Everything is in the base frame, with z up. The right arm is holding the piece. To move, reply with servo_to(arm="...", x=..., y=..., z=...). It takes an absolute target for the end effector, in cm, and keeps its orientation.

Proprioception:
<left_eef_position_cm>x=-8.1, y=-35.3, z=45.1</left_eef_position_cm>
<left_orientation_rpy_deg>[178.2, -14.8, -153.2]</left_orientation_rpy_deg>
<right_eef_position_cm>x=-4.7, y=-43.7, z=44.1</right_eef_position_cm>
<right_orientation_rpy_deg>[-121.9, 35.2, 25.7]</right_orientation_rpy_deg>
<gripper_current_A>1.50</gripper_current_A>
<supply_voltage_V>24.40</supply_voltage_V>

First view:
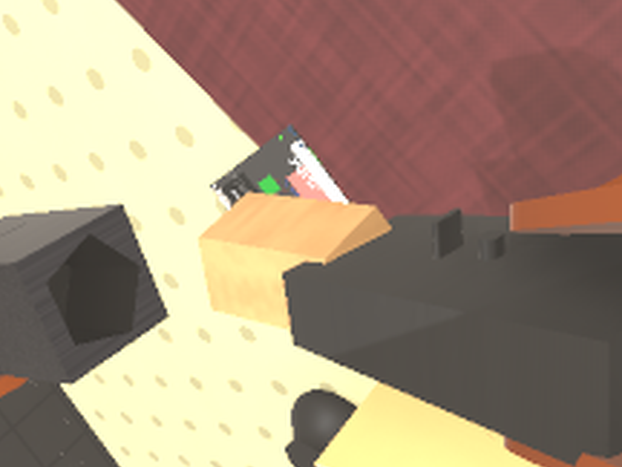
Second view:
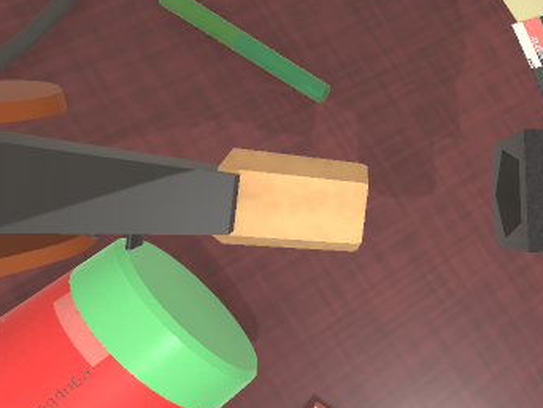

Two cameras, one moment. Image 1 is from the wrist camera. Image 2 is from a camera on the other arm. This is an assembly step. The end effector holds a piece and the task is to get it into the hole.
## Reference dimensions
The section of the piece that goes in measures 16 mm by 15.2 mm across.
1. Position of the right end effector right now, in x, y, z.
x=-4.7, y=-43.7, z=44.1
